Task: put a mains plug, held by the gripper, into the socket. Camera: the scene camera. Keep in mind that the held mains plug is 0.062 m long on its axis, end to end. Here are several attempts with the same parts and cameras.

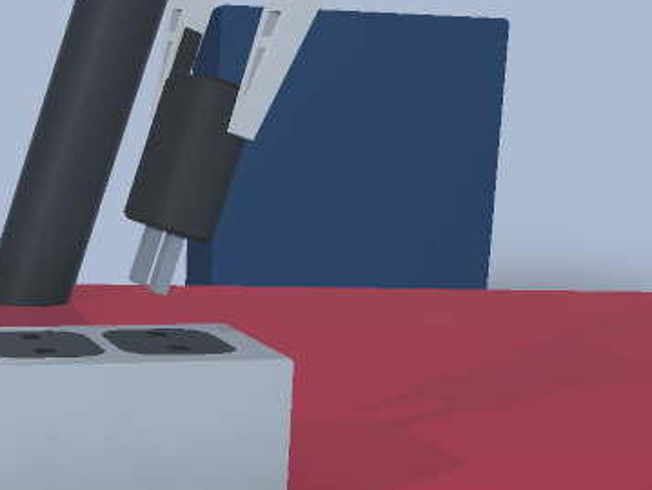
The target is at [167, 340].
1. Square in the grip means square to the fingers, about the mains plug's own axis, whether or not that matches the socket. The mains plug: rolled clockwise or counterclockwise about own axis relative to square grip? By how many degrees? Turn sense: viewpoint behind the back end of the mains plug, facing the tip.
Clockwise, 10 degrees

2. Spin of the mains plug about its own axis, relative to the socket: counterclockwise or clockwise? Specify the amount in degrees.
0 degrees

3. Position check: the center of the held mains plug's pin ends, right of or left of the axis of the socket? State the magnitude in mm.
Left, 6.6 mm

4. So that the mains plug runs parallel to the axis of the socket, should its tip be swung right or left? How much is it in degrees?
Right, 16 degrees

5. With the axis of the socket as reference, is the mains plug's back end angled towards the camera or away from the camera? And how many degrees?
Away, 5 degrees

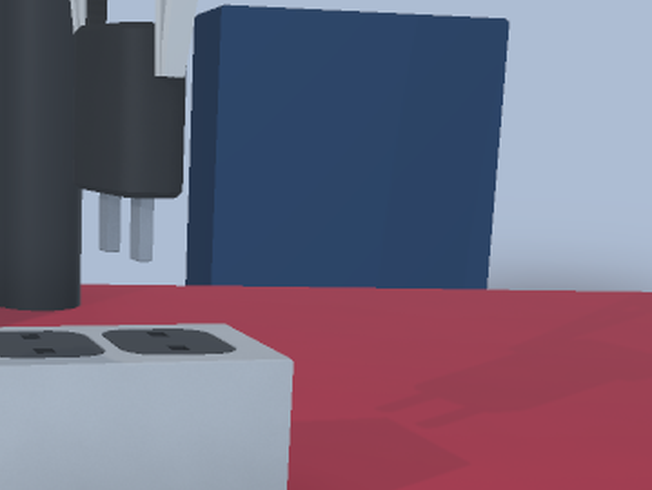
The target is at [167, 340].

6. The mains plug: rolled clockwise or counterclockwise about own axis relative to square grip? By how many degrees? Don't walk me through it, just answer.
Clockwise, 1 degree

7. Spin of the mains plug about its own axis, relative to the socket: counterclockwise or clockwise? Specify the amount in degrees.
Counterclockwise, 10 degrees

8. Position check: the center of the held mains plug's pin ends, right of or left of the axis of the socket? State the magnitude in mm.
Left, 12.8 mm

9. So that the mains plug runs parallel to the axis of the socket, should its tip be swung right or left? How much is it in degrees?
0 degrees

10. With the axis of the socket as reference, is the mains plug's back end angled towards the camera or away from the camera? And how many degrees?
0 degrees

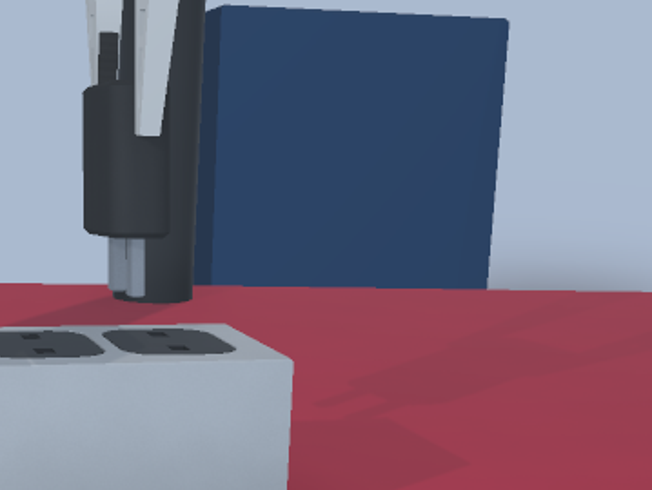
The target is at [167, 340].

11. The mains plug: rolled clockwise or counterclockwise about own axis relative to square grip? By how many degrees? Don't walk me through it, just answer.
0 degrees

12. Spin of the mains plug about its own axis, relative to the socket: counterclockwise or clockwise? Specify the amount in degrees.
0 degrees

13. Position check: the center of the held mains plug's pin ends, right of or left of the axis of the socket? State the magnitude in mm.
Left, 12.7 mm

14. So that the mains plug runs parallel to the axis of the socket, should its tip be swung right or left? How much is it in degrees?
Left, 2 degrees

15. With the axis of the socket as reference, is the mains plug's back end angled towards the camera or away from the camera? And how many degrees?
Away, 3 degrees

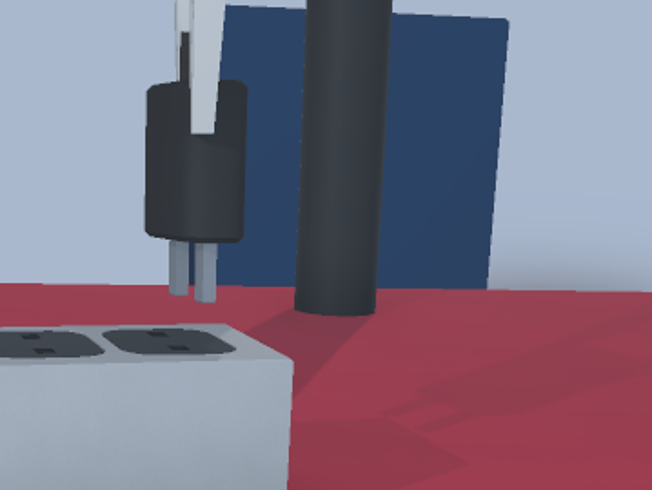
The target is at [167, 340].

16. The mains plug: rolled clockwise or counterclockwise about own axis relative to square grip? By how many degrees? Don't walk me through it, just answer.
Counterclockwise, 16 degrees

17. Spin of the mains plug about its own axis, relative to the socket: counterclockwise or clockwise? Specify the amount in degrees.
Counterclockwise, 4 degrees

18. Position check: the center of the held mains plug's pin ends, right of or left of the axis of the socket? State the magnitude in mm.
Right, 6.4 mm

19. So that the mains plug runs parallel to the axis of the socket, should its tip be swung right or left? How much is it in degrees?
Left, 1 degree

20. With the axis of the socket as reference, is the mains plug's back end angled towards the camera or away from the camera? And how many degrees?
Away, 3 degrees

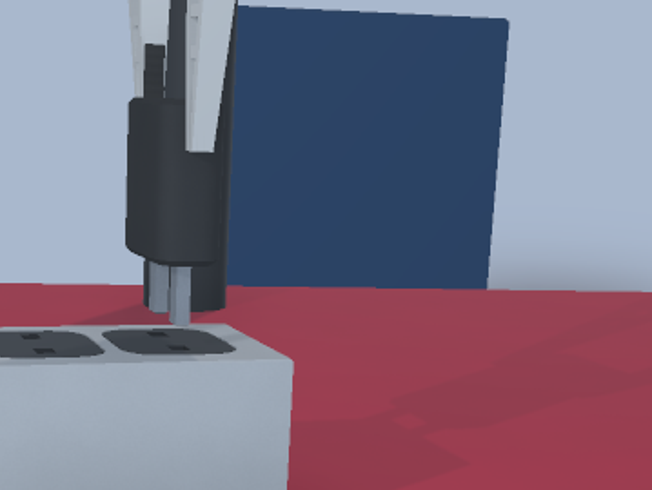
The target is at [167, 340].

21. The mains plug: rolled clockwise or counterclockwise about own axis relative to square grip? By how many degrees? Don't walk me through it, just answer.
0 degrees

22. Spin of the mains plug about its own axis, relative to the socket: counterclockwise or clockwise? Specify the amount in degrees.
0 degrees

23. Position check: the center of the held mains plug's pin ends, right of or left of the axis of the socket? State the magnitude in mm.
0.0 mm

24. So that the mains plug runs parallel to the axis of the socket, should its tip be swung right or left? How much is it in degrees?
0 degrees

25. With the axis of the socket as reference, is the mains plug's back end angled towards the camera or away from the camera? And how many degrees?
0 degrees

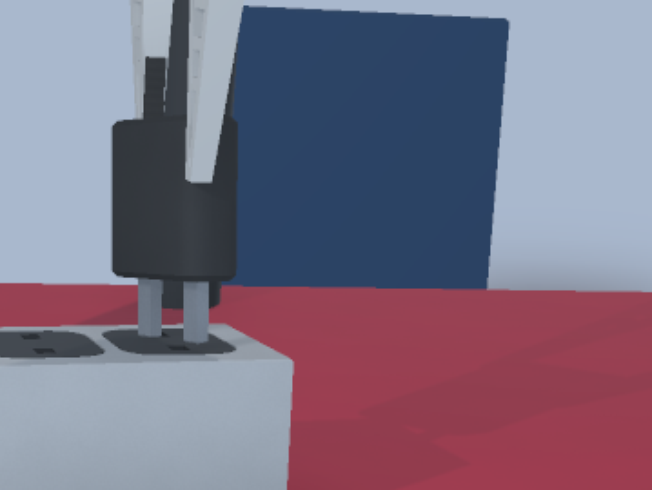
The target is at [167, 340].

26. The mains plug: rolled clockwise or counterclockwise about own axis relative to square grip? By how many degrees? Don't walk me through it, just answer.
Counterclockwise, 20 degrees

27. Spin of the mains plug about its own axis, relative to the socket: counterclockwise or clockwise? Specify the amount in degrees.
Counterclockwise, 20 degrees

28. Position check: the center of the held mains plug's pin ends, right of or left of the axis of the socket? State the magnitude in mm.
Right, 1.3 mm

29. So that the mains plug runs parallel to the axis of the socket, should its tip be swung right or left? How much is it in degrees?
Left, 2 degrees

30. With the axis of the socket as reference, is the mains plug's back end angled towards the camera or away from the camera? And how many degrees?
Away, 5 degrees

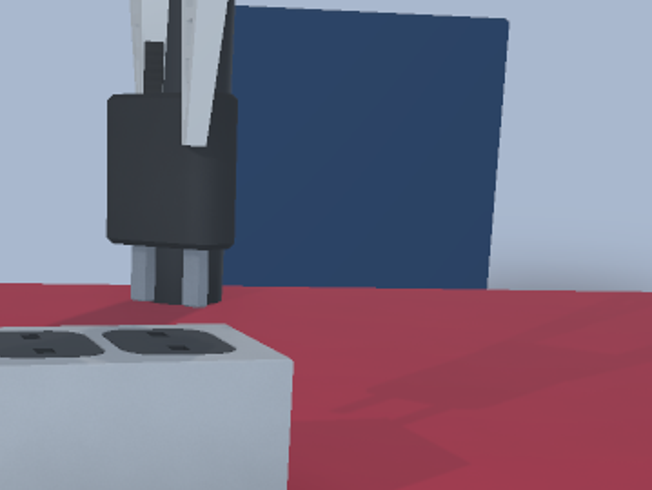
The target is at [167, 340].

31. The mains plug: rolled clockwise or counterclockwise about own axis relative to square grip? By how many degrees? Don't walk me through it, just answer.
Counterclockwise, 30 degrees

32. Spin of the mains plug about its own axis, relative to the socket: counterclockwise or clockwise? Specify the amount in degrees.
Counterclockwise, 30 degrees

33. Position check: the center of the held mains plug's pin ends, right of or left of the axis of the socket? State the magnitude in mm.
Left, 0.2 mm

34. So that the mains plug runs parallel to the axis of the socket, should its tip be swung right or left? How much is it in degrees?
Left, 1 degree

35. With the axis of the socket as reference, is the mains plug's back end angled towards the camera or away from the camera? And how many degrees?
Away, 3 degrees

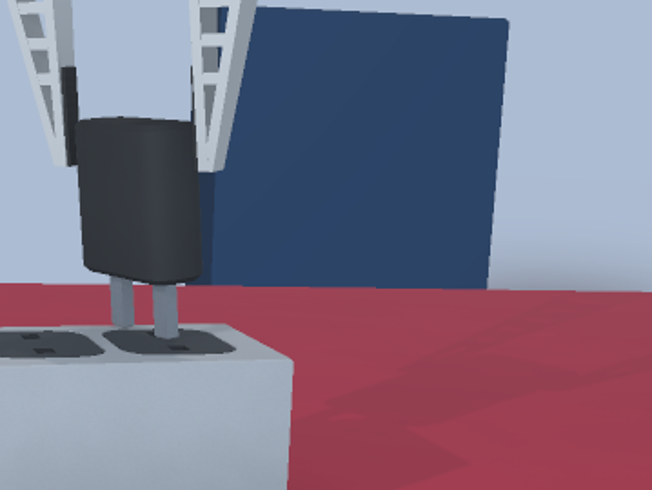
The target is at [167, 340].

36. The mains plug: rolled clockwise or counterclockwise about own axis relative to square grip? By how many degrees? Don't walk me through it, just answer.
Clockwise, 20 degrees

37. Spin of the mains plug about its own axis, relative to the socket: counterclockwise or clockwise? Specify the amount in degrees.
Counterclockwise, 21 degrees

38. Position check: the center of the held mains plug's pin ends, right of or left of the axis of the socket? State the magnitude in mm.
Left, 6.8 mm

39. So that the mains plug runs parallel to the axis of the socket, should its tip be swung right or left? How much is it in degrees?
Left, 4 degrees

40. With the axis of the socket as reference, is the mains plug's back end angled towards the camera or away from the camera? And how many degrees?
Towards, 4 degrees
